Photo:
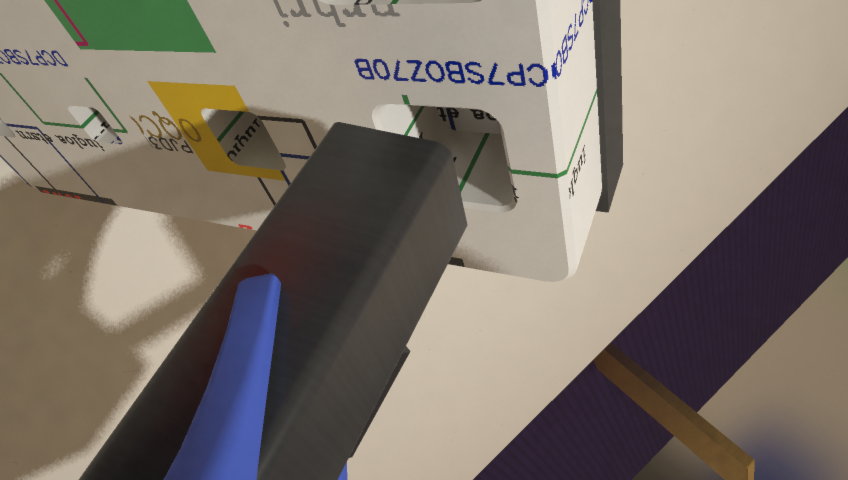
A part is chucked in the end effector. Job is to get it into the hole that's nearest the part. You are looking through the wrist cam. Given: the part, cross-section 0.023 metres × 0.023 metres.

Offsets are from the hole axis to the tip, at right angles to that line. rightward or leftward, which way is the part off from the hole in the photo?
leftward

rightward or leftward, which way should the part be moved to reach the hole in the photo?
rightward

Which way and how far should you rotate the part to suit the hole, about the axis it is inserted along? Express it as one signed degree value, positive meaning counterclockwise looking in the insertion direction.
+4.8°

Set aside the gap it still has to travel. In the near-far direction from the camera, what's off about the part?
It's too near the camera.

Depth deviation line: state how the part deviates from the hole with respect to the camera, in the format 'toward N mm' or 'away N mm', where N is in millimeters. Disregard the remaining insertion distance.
toward 9 mm

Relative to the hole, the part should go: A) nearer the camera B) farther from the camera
B

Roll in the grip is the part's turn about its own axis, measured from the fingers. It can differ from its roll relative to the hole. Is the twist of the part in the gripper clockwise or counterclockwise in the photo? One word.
clockwise

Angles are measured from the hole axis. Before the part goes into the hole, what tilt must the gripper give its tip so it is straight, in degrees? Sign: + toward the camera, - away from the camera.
-4.3°

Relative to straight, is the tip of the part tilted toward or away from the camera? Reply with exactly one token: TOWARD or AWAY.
TOWARD
